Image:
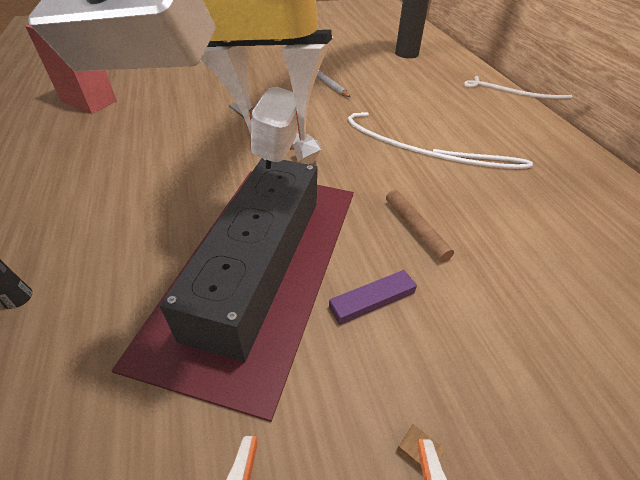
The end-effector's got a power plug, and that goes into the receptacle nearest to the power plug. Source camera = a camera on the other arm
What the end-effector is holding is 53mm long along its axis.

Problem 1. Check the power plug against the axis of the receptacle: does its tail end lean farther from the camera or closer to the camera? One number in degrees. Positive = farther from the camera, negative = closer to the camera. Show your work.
If it were straight, the power plug would be seen about 55° from end-on
It's seen about 45° from end-on
Its tail end leans 55 - 45 = 10° closer to the camera, so its tip points farther from the camera
Answer: -10

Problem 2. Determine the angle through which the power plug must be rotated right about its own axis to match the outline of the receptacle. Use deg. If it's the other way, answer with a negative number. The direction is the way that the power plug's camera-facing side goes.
0

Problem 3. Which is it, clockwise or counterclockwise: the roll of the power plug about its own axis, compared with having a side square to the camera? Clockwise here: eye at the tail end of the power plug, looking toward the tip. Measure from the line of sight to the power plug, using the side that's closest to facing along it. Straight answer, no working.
Clockwise

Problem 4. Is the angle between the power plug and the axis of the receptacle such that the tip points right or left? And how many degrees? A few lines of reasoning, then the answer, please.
Tip at (272, 159)
50 mm back along its center line: (277, 107)
If it were straight, that would be at (267, 100)
The difference has a component of 8.9 px right
At about 1.44 px/mm, that's 8.9 / 1.44 = 6.2 mm
Its tail end leans asin(6.2 / 50) = 7° that way, so its tip points left
Answer: Left, 7°
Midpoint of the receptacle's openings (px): (275, 183)
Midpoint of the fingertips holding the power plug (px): (278, 138)
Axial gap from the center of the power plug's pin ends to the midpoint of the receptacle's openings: 23.7 mm
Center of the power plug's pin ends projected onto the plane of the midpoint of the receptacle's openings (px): (274, 183)
